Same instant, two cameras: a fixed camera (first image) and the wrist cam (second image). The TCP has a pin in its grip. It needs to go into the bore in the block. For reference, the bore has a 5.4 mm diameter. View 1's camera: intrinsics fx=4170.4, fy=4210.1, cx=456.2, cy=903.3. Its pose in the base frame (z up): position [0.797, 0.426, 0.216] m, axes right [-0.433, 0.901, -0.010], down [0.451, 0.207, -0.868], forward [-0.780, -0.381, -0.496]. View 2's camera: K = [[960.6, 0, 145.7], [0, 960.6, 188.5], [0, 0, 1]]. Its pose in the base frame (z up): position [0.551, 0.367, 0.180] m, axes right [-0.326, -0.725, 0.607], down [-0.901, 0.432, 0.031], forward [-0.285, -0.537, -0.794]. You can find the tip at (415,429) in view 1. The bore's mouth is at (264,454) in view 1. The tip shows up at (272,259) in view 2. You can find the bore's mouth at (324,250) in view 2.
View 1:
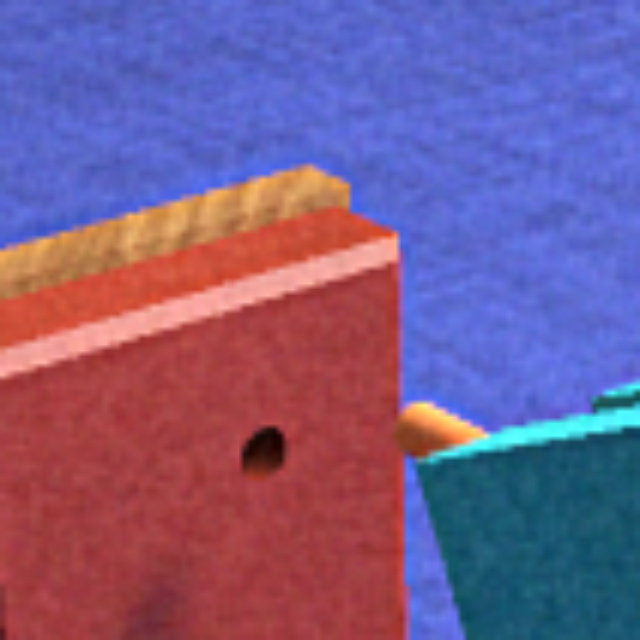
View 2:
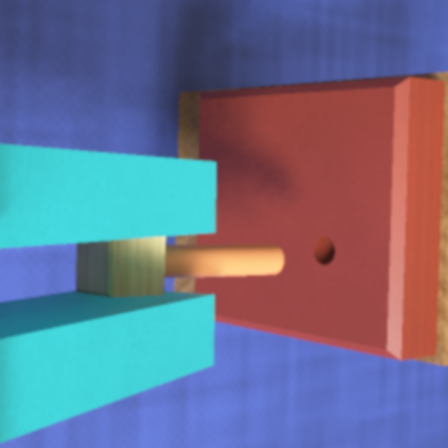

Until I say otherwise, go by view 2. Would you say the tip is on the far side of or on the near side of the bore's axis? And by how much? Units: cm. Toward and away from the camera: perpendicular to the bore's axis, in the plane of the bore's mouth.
1.05 cm to the near side

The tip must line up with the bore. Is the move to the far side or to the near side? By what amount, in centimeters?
1.05 cm to the far side

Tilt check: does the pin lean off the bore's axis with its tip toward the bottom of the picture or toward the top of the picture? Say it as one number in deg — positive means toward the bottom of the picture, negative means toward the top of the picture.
1

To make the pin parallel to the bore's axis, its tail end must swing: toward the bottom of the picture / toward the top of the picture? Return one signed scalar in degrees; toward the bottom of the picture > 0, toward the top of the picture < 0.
1
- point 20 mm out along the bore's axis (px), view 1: (393,523)
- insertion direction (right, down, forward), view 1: [-0.62, -0.38, 0.69]
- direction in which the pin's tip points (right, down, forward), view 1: [-0.60, -0.38, 0.70]
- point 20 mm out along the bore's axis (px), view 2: (245,254)
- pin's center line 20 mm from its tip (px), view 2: (178,261)
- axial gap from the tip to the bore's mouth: 2.39 cm
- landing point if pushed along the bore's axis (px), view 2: (368,254)
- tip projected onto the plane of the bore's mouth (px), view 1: (258,349)

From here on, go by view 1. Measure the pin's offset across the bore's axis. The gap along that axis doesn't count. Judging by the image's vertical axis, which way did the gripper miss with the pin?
Up
